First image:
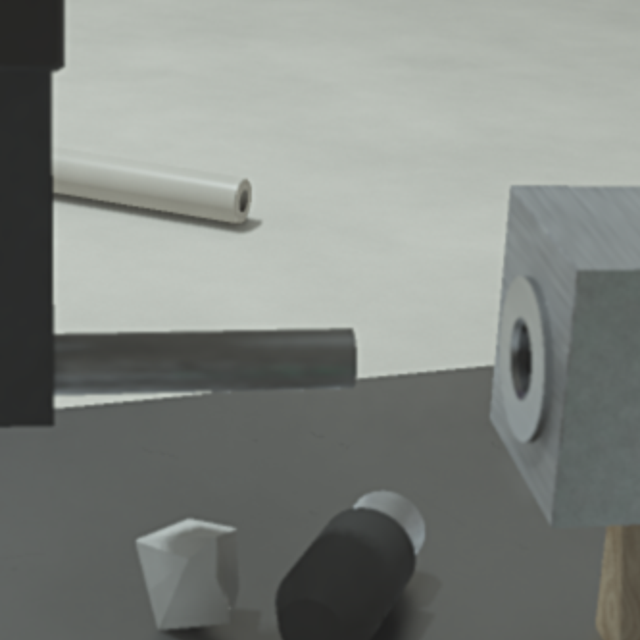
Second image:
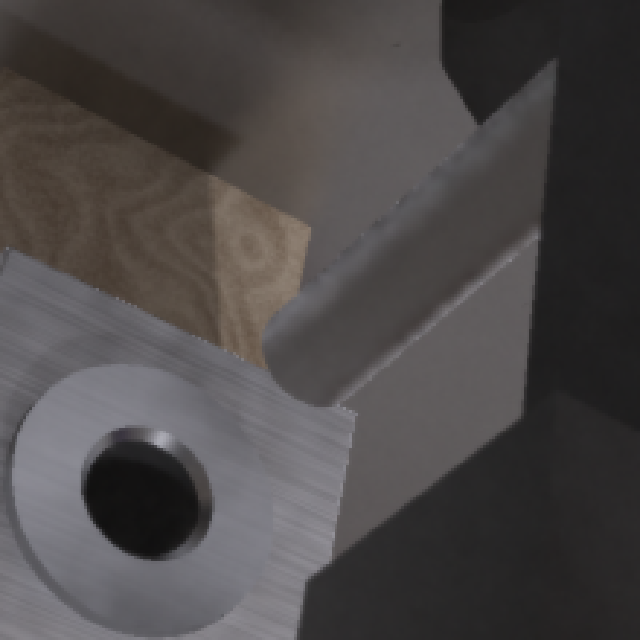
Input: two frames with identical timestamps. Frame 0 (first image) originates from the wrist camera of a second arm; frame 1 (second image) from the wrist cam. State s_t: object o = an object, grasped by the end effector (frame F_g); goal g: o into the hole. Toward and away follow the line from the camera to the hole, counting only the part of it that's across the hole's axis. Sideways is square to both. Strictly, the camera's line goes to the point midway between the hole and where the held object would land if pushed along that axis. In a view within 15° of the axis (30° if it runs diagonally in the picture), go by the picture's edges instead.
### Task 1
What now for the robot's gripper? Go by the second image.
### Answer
It's lined up and straight, so push it straight in.
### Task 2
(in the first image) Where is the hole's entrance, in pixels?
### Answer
(520, 359)
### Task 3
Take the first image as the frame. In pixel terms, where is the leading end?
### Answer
(352, 358)
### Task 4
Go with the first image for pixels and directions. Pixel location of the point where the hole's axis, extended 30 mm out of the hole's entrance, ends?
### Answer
(339, 363)
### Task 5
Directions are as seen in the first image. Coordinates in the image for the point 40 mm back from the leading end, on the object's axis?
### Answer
(96, 363)
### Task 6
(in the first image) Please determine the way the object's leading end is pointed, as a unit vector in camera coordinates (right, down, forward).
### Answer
[0.97, -0.02, 0.25]
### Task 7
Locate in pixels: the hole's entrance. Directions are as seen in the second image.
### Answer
(148, 492)
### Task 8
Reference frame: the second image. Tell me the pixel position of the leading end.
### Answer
(310, 356)
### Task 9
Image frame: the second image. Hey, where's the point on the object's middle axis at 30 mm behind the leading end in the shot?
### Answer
(517, 174)
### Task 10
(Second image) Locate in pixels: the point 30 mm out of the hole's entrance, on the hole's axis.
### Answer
(324, 338)
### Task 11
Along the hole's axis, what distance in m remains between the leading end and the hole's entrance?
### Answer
0.0280 m
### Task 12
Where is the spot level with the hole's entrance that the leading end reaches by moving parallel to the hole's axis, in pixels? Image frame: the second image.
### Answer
(147, 499)
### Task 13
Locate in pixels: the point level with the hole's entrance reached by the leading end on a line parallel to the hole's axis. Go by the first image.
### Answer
(521, 354)
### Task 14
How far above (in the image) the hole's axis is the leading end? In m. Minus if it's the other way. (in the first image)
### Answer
+0.0008
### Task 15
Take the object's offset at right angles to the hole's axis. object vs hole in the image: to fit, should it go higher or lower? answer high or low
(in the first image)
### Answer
low
